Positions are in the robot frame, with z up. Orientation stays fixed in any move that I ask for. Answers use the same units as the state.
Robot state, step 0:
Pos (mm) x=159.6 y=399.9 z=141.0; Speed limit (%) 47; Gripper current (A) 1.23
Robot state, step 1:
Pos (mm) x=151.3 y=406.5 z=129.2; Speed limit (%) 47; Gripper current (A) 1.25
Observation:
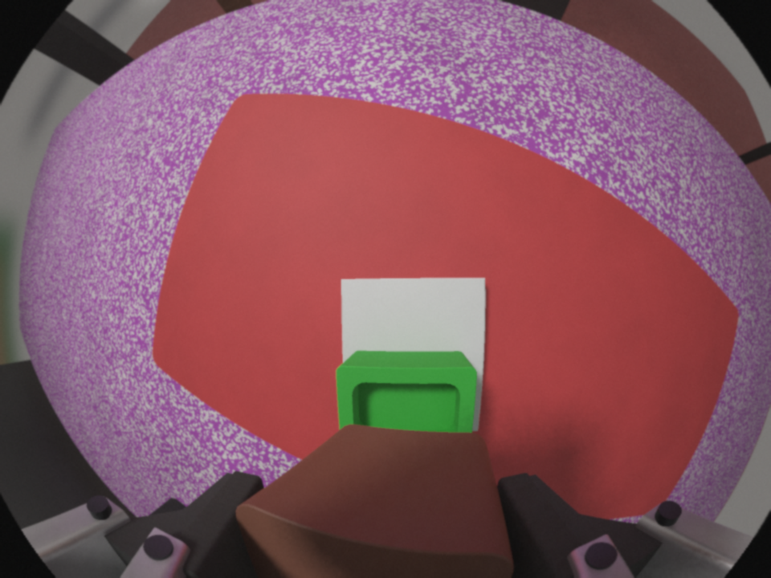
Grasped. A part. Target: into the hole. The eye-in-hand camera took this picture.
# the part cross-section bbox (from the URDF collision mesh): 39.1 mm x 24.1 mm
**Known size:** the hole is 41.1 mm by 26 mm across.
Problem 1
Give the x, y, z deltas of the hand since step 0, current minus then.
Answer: x=-8.3 y=6.6 z=-11.8

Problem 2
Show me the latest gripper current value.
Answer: 1.25 A

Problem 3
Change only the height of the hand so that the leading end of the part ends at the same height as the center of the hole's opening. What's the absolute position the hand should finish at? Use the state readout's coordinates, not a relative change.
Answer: x=151.3 y=406.5 z=93.6

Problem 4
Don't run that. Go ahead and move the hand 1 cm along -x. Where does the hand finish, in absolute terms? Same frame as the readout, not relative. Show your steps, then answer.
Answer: Now at x=151.3 y=406.5 z=129.2
Move by x=-10.0 y=0.0 z=0.0
x: 151.3 - 10.0 = 141.3
y: 406.5 + 0.0 = 406.5
z: 129.2 + 0.0 = 129.2
Answer: x=141.3 y=406.5 z=129.2
